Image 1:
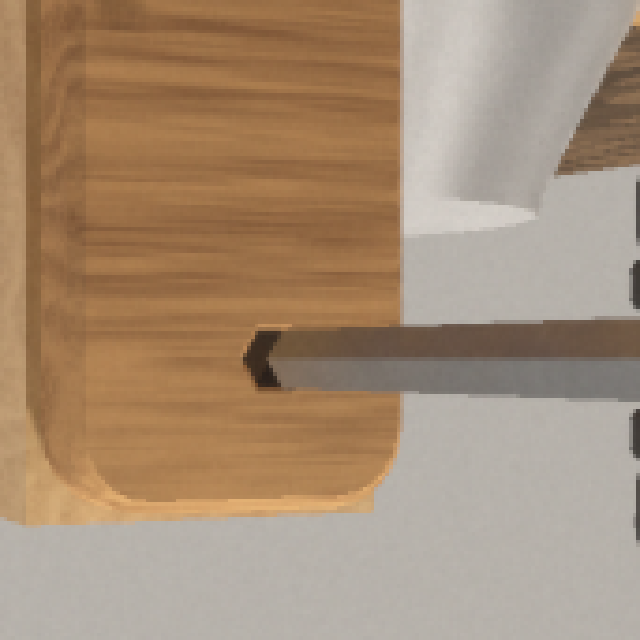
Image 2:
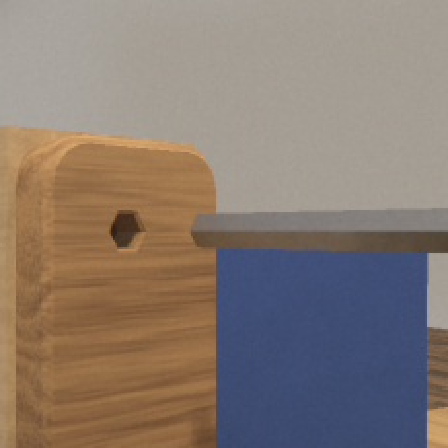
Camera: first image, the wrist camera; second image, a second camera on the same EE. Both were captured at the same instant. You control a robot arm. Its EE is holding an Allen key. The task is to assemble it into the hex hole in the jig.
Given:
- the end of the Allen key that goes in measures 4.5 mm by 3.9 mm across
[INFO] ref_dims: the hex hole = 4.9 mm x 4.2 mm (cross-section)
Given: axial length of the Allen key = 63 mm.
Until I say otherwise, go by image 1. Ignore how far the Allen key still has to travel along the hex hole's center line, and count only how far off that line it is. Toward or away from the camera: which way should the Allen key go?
Away from the camera
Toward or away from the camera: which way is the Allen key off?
Toward the camera
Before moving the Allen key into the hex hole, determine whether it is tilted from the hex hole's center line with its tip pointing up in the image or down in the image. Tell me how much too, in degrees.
0 degrees
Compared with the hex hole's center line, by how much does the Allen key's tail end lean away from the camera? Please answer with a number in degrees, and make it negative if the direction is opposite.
0
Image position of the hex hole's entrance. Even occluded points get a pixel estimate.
(274, 358)
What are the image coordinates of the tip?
(295, 359)
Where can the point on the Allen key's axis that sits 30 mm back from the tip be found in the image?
(593, 359)
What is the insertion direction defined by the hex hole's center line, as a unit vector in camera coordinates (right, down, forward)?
[-0.35, 0.00, 0.94]
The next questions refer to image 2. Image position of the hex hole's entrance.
(127, 231)
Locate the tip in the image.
(202, 230)
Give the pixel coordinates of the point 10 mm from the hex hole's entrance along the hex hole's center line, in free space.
(182, 231)
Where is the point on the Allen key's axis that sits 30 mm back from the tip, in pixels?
(431, 231)
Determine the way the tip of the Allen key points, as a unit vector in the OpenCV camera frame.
[-0.69, 0.00, 0.72]
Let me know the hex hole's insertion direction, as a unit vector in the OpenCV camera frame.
[-0.69, 0.00, 0.72]
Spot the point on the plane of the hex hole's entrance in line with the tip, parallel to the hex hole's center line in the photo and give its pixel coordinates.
(150, 230)
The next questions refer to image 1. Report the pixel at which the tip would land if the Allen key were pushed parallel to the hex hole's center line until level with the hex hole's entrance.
(232, 359)
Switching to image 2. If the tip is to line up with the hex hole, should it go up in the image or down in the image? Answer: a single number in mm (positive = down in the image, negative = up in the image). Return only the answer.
0.1
